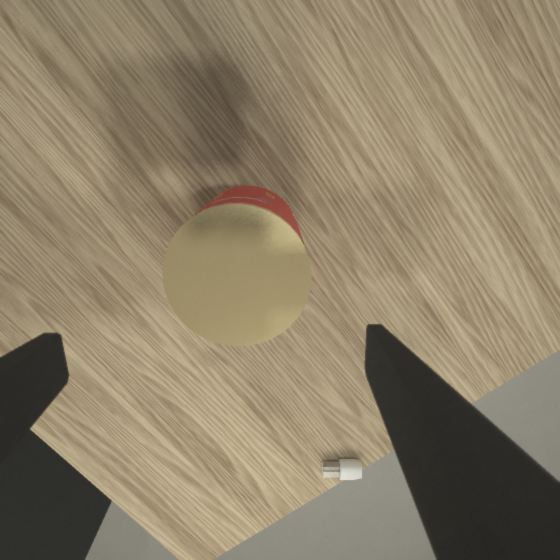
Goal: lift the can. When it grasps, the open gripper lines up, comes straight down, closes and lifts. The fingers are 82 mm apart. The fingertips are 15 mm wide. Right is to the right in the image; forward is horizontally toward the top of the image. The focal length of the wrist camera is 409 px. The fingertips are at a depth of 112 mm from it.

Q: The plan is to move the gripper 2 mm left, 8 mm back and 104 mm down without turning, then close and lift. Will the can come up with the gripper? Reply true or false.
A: true

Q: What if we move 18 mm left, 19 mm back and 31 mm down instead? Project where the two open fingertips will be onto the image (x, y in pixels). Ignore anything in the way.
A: (65, 361) and (293, 355)

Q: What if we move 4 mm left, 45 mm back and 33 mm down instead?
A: (114, 418) and (328, 412)

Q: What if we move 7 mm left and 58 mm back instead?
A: (72, 519) and (332, 511)

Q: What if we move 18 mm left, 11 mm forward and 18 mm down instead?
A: (30, 295) and (296, 289)

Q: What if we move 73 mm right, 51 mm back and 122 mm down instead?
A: (301, 333) and (438, 329)

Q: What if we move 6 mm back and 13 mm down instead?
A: (88, 351) and (355, 344)

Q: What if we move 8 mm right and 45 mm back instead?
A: (114, 485) and (381, 477)
